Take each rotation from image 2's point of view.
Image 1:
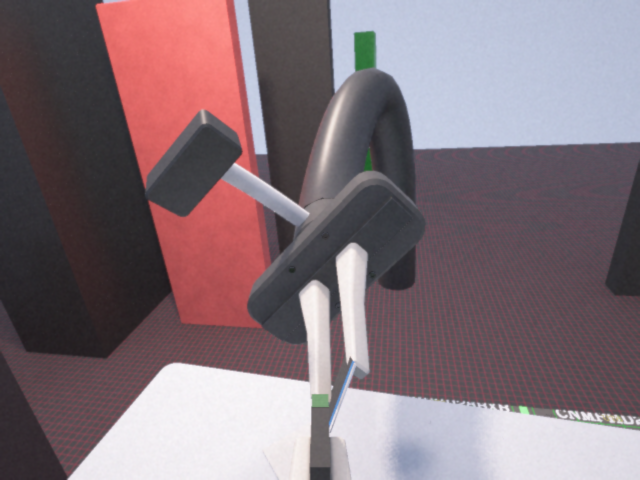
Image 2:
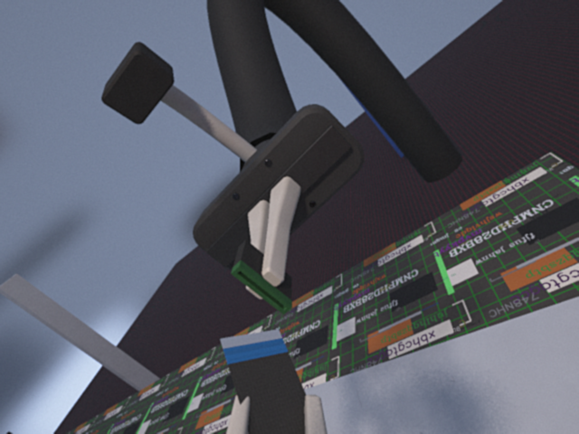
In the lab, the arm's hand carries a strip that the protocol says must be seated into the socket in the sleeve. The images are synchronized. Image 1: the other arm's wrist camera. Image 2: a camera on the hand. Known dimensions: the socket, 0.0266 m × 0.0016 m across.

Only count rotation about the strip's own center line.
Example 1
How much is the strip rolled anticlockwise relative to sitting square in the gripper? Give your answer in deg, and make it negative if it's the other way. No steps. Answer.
-25
